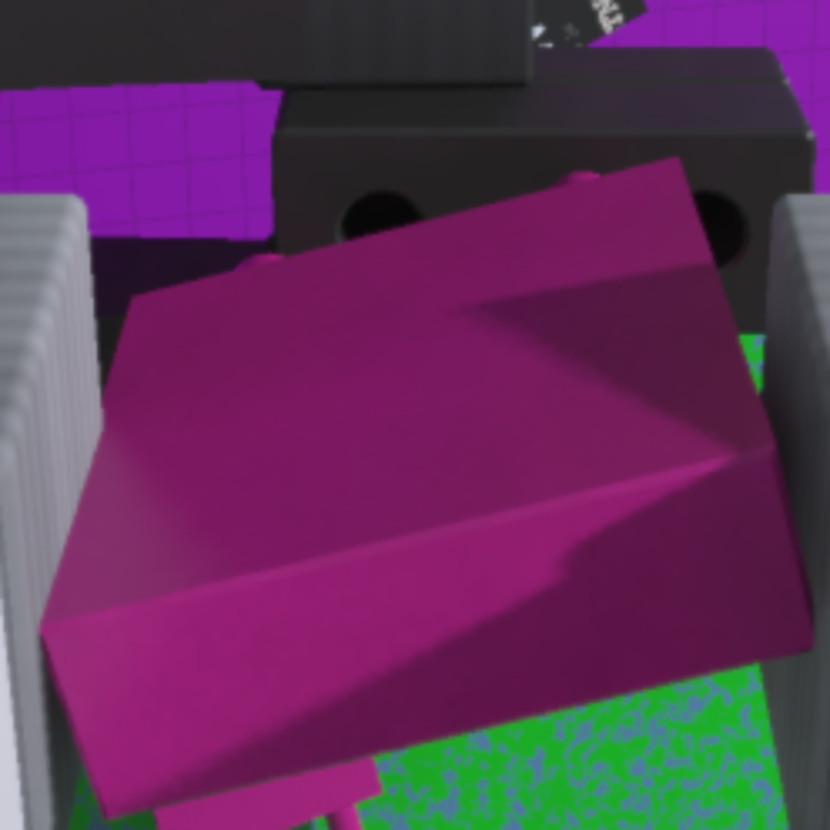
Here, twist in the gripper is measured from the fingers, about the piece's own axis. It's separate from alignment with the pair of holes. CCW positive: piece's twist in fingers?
+15°
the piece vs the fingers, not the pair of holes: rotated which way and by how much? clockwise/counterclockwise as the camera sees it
counterclockwise, 15°
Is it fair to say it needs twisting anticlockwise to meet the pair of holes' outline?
No
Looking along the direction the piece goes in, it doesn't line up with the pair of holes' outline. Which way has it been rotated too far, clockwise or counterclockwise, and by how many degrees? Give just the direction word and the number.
counterclockwise 15
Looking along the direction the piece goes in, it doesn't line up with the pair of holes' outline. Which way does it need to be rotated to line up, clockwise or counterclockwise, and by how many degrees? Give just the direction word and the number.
clockwise 15
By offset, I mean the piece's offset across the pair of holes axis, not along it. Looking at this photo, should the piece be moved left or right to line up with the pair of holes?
It should be moved right.
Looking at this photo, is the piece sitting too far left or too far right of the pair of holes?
It's sitting too far left.
